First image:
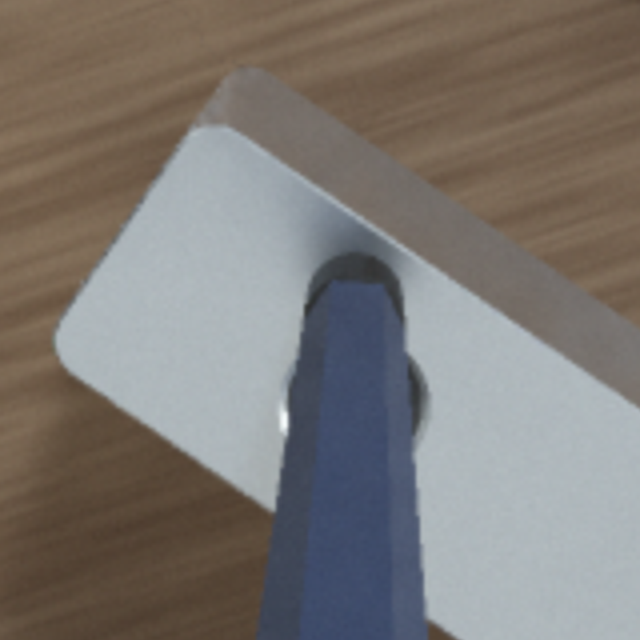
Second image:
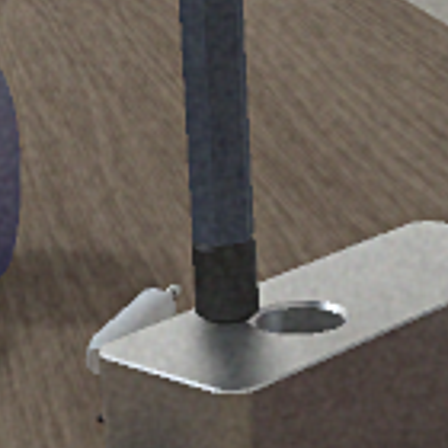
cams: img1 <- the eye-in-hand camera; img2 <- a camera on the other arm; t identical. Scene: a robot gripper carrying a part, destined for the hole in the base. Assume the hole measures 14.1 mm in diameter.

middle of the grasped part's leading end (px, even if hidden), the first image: (354, 299)
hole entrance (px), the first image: (354, 406)
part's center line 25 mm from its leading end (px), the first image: (352, 355)
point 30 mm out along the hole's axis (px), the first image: (351, 492)
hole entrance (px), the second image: (299, 317)
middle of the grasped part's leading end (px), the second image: (227, 315)
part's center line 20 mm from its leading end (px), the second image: (221, 194)
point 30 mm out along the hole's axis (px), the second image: (291, 131)
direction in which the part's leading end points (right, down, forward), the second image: [0.09, 0.96, 0.27]
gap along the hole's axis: 0.2 mm
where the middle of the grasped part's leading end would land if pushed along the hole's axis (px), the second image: (227, 316)
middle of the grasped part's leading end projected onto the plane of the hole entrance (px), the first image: (354, 298)

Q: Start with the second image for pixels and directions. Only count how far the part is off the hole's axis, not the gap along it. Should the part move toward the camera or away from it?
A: toward

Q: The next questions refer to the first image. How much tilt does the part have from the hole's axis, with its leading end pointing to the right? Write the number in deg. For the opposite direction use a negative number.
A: 0
